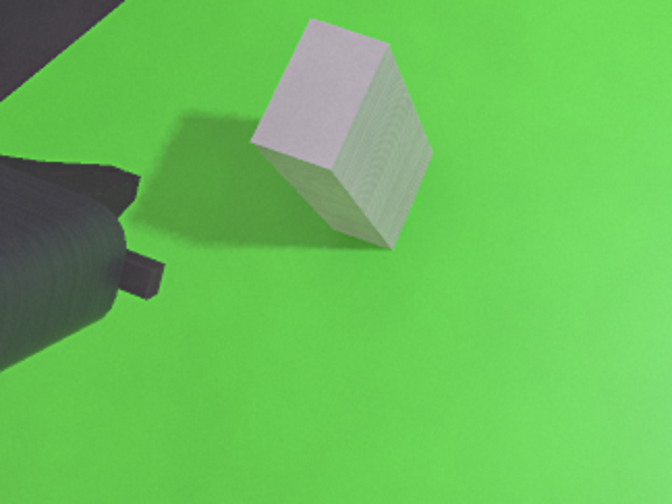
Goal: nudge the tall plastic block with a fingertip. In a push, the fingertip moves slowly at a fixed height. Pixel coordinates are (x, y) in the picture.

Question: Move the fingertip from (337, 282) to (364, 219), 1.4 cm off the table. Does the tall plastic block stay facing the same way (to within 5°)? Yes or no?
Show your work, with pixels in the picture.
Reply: In the picture, it goes mostly up.
The center of mass is at (356, 148). Projected to the push's height, it's at (378, 181).
The push's line passes through the center of mass.
Pushing up, through the center of mass, slides it with almost no turn.
Answer: Yes
